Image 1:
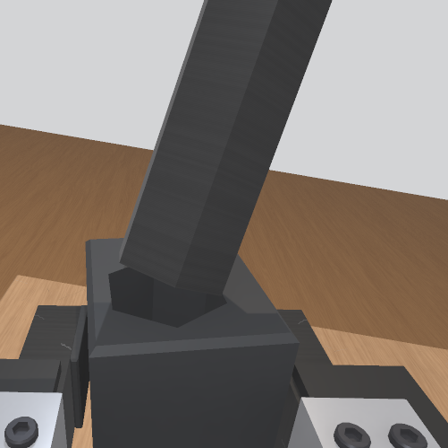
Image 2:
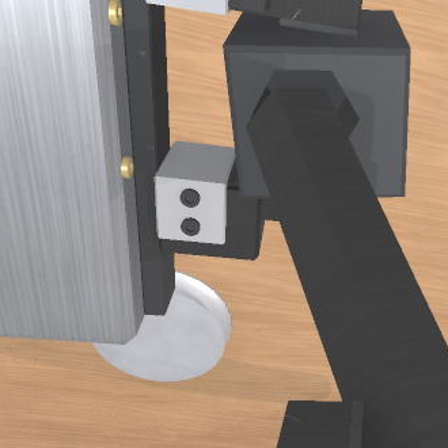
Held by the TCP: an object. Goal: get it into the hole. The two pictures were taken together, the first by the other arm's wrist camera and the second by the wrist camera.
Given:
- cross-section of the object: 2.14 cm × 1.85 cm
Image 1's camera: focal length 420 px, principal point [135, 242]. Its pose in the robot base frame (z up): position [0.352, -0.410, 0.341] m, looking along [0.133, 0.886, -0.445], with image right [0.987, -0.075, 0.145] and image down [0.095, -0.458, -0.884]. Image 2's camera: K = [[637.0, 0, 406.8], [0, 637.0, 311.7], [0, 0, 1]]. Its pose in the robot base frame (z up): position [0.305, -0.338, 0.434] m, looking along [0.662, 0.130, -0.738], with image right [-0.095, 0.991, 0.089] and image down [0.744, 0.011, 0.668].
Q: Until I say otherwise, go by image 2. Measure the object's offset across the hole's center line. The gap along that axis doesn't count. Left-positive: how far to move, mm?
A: -2.1 mm

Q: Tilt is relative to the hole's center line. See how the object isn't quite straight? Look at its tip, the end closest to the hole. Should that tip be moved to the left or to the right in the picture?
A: Right

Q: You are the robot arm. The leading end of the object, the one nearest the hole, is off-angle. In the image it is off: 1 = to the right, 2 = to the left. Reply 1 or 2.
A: 2

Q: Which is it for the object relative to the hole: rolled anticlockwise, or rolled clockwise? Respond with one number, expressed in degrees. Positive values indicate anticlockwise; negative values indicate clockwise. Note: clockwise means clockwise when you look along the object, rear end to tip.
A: -8

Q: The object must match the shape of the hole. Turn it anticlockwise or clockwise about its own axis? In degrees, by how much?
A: 8° anticlockwise

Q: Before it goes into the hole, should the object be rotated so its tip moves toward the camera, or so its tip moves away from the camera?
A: It should be rotated so its tip moves away from the camera.

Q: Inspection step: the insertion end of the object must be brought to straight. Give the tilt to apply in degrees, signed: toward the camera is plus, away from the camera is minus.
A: -18°
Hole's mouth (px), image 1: [164, 287]
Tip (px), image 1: [167, 272]
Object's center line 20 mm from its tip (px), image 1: [204, 167]
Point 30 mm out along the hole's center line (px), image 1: [173, 129]
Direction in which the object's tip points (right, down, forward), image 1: [-0.32, 0.94, 0.13]
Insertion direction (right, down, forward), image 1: [-0.01, 0.89, 0.46]
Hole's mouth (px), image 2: [305, 118]
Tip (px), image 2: [295, 125]
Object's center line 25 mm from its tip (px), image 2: [328, 205]
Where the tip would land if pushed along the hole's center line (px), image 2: [295, 118]
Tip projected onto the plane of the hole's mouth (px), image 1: [166, 294]
